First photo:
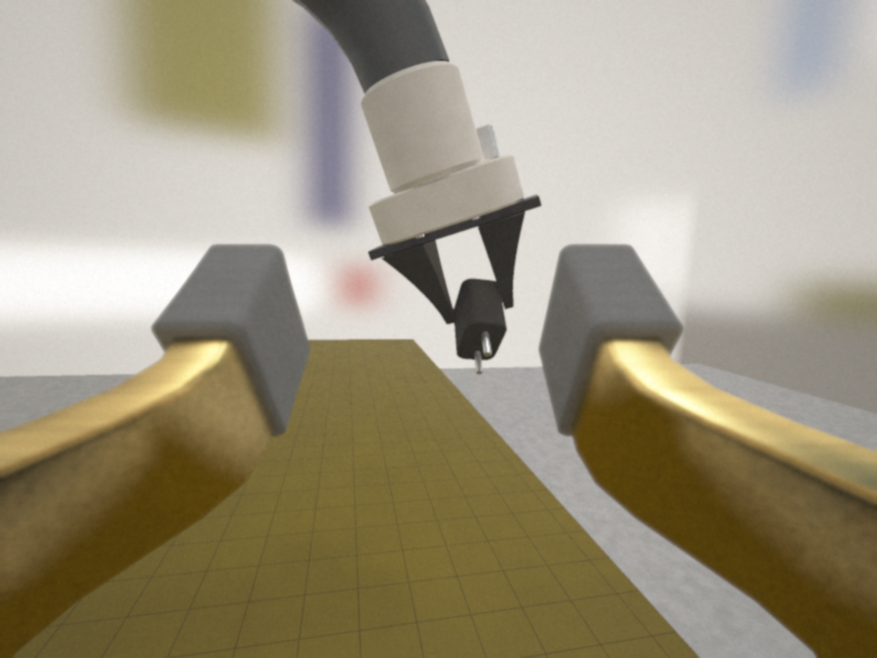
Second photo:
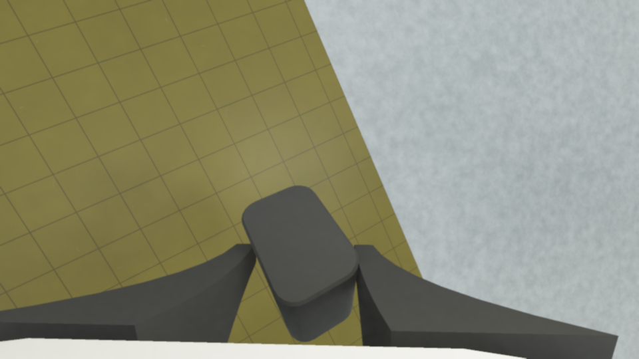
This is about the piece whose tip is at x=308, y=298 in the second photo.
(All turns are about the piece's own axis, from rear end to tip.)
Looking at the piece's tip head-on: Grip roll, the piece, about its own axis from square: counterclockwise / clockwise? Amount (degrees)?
31 degrees clockwise
